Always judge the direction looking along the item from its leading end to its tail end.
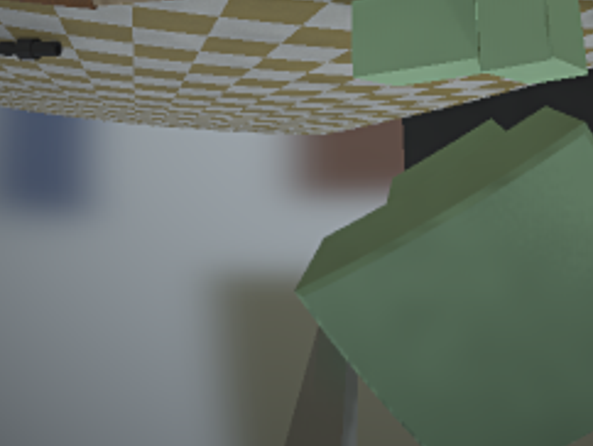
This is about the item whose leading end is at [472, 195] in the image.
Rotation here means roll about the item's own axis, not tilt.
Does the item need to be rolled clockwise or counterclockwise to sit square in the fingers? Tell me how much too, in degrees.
30.7° counterclockwise
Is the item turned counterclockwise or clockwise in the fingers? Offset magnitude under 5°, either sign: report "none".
Clockwise
